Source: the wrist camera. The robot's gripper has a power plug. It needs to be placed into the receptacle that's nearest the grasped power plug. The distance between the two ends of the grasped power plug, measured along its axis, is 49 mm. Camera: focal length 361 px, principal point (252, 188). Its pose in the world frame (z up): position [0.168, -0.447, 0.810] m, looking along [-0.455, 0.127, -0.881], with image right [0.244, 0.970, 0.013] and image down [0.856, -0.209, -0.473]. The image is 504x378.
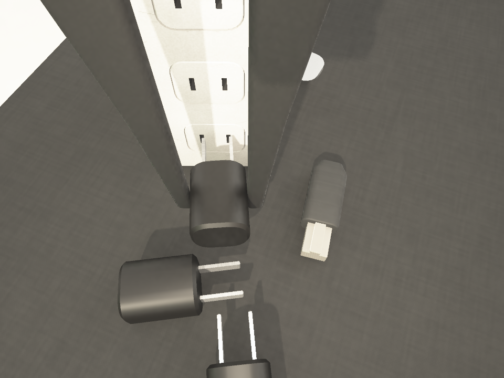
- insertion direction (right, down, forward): [-0.01, -0.88, 0.47]
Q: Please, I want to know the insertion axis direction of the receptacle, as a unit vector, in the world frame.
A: [-0.97, 0.24, 0.00]
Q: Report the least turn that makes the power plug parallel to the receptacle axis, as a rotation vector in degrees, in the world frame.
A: [0, 1, -4]
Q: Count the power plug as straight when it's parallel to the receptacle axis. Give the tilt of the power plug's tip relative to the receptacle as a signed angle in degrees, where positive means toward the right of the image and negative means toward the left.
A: -4°
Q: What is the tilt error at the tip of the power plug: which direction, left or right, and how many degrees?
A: Left, 4°
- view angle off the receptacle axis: 54°
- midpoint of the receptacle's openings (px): (215, 138)
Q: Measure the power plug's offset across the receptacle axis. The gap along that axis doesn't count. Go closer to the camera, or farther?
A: Farther.
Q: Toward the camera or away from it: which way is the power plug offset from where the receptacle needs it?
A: Toward
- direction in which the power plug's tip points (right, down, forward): [-0.07, -0.87, 0.49]
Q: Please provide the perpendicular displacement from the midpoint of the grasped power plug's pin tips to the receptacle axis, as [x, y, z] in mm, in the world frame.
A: [-0.3, -1.1, -2.1]
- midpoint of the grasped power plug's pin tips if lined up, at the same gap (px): (215, 143)
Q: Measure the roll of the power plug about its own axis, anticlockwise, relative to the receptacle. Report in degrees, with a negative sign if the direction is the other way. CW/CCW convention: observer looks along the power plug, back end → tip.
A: 0
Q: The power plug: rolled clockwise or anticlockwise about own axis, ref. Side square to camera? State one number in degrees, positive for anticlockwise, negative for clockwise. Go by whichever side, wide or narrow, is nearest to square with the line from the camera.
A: 3
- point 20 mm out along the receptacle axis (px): (213, 174)
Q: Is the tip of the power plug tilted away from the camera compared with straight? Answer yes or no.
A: yes
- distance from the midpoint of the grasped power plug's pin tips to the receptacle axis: 2.4 mm
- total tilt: 4°
